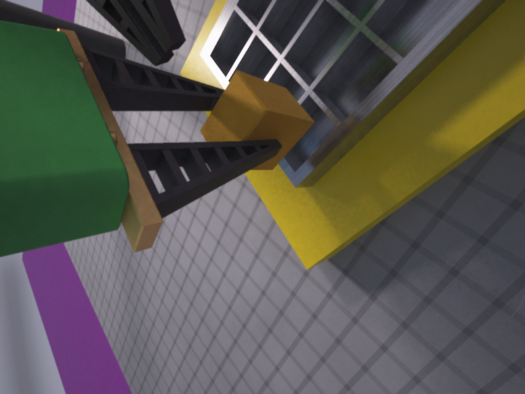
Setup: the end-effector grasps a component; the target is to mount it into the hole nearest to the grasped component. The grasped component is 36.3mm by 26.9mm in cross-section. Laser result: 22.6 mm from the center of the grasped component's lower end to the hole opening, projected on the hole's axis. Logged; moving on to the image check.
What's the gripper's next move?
It's lined up and straight, so slide it straight in.

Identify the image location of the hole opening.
(301, 134)

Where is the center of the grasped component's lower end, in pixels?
(280, 130)

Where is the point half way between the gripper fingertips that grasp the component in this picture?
(259, 125)

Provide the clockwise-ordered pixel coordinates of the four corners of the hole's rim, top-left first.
(308, 94), (337, 127), (294, 172), (271, 140)

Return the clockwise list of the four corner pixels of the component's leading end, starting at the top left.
(286, 90), (313, 122), (273, 167), (251, 137)

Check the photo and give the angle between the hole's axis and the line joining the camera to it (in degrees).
33

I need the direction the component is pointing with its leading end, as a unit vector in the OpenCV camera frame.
[0.65, -0.06, 0.75]

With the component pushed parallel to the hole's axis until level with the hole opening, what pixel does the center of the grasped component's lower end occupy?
(301, 134)

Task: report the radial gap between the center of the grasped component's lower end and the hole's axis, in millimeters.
0.1
